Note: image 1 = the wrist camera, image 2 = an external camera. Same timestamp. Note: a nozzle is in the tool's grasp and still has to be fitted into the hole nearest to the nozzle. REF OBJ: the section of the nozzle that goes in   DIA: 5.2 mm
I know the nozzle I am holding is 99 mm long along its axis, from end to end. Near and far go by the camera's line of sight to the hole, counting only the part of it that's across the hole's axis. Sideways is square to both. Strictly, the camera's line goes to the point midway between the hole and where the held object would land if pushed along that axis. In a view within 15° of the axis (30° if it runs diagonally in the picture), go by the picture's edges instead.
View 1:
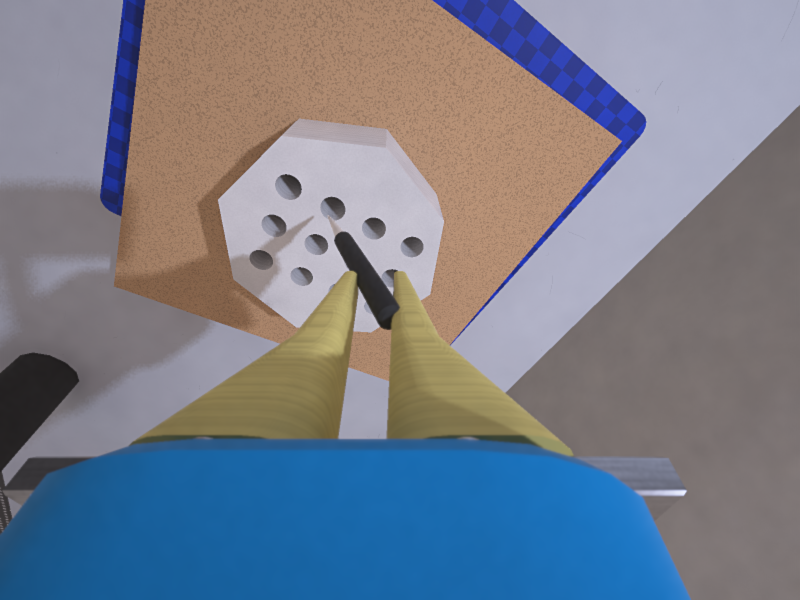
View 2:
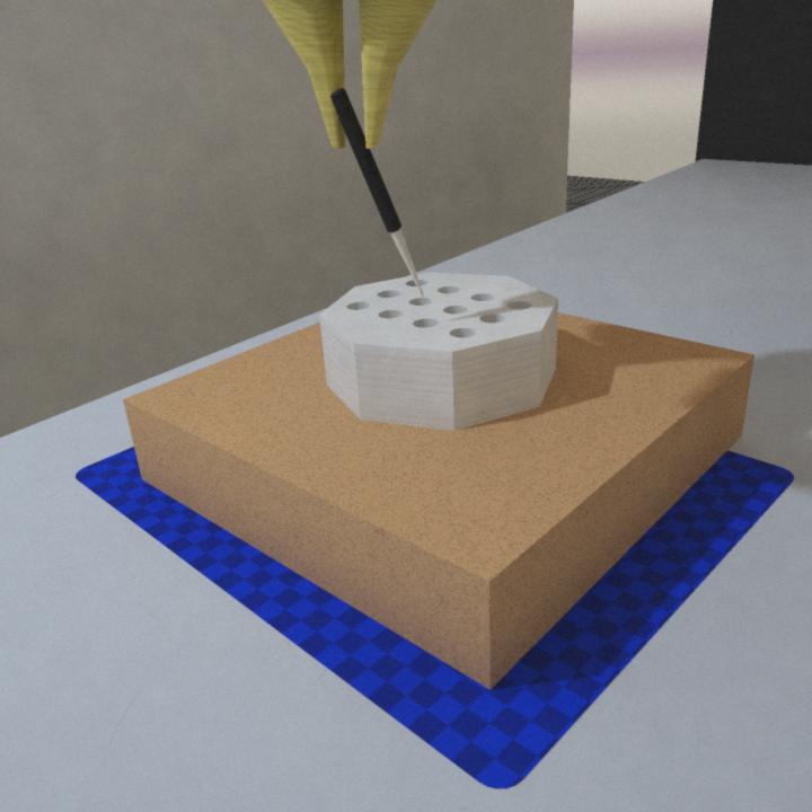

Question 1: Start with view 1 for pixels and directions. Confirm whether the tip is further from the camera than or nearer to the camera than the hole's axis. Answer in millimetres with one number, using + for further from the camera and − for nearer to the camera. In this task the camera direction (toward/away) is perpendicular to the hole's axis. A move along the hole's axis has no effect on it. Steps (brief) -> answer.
View 1: tip at [328, 216], hole at [332, 208]
View 2: tip at [423, 297], hole at [425, 323]
Let g be the gap along the axis, d the offset away from view 1's camera, and s the offset to the right in view 1
s ≈ -1.0 mm
In view 1 it looks 3.9 mm out along the axis: 0.41 g + 0.91 d + 0.01 s = 3.9
In view 2 it looks 11.9 mm out along the axis: 0.94 g + 0.28 d + 0.2 s = 11.9
Solving: g = 13.4 mm, d = -1.7 mm
=> -1.7
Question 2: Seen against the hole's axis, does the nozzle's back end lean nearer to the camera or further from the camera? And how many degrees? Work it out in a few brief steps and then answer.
Tip at [328, 216]
50 mm back along its center line: [350, 252]
If it were straight, that would be at [309, 272]
The difference has a component of 28.2 px nearer to the camera
At about 2.35 px/mm, that's 28.2 / 2.35 = 12.0 mm
Its back end leans asin(12.0 / 50) = 14° that way, so its tip points further from the camera
=> nearer, 14°
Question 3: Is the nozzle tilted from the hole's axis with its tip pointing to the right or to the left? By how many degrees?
left, 13°
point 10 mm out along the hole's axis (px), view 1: [330, 217]
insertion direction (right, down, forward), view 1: [-0.03, -0.60, 0.80]
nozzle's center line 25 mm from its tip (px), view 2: [403, 250]
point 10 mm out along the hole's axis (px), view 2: [424, 303]
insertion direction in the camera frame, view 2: [0.05, 0.89, 0.44]
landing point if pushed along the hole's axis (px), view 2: [425, 324]
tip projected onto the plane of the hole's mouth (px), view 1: [332, 205]
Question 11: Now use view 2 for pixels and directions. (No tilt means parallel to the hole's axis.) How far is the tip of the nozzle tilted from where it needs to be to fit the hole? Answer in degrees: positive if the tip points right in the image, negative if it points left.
+19°
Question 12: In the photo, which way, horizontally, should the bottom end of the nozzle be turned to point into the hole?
Left
